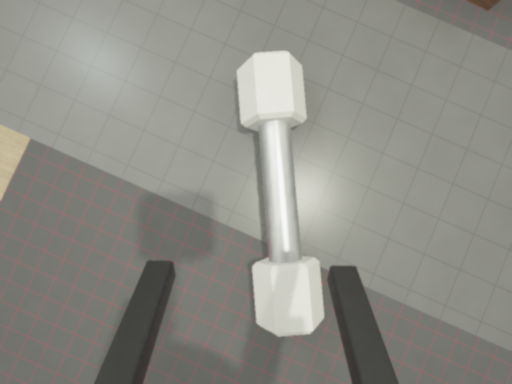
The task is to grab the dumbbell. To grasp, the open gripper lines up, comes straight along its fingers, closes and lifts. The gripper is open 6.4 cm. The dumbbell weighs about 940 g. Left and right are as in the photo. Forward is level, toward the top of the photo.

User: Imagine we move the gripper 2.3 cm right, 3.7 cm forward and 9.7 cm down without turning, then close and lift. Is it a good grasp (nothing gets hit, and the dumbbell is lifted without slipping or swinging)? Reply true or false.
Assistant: true
